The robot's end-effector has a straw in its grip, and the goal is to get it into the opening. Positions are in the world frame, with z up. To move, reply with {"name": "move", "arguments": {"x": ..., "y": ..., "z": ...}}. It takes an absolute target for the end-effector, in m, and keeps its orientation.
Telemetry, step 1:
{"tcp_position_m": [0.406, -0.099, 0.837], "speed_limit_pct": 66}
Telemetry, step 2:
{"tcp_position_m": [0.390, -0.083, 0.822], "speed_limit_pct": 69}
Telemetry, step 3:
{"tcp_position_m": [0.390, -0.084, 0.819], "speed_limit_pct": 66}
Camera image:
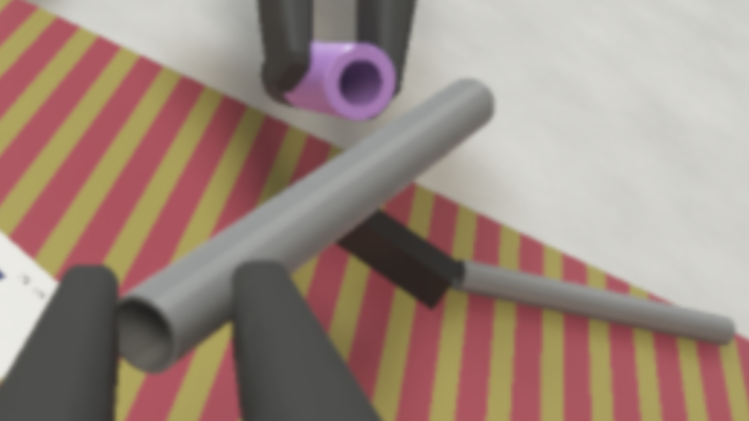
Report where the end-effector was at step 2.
[0.390, -0.083, 0.822]

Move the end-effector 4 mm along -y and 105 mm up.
{"name": "move", "arguments": {"x": 0.390, "y": -0.088, "z": 0.924}}

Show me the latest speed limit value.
66%
